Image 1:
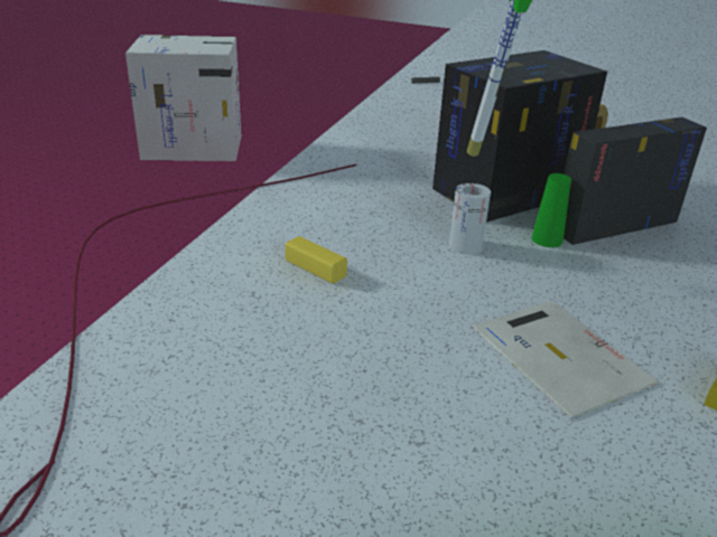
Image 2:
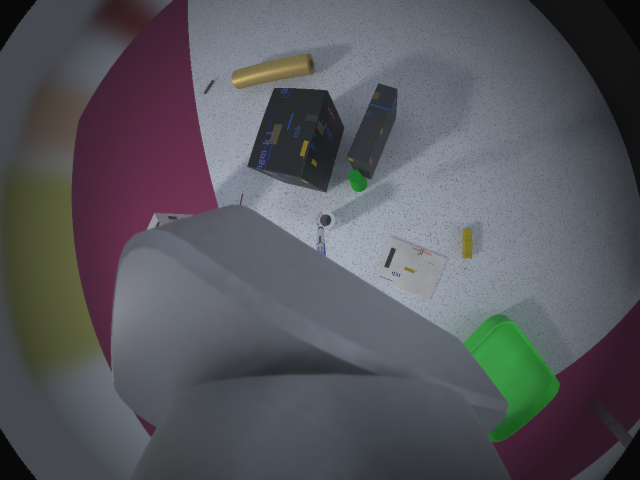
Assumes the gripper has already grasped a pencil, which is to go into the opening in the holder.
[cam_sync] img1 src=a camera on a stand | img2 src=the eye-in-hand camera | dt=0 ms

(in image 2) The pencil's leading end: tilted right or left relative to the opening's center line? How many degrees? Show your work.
Leading end at [320, 229]
50 mm back along its center line: [320, 242]
If it were straight, that would be at [303, 229]
The difference has a component of 16.0 px right
At about 1.21 px/mm, that's 16.0 / 1.21 = 13.2 mm
Its tail end leans asin(13.2 / 50) = 15° that way, so its leading end points left
Answer: Left, 15 deg
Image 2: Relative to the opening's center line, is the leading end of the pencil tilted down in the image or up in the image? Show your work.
Leading end at [320, 229]
50 mm back along its center line: [320, 242]
If it were straight, that would be at [303, 229]
The difference has a component of 12.1 px down in the image
At about 1.26 px/mm, that's 12.1 / 1.26 = 9.6 mm
Its tail end leans asin(9.6 / 50) = 11° that way, so its leading end points up in the image
Answer: Up
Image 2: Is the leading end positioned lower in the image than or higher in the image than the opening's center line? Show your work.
Leading end at [320, 229], opening at [325, 220]
Gap along the axis ≈ 28.6 mm
Pushed straight in, it lands at [327, 229]
Its miss has a component of 9.3 px down in the image
Scale that way ≈ 0.89 px/mm
Offset = 9.3 / 0.89 = 10.4 mm
Answer: Lower
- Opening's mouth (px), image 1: [473, 190]
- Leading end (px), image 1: [472, 153]
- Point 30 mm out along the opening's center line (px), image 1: [479, 145]
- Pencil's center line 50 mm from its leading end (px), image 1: [493, 83]
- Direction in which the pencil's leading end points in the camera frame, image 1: [-0.10, 0.63, 0.77]
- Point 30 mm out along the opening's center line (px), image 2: [318, 219]
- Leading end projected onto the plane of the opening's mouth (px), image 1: [466, 196]
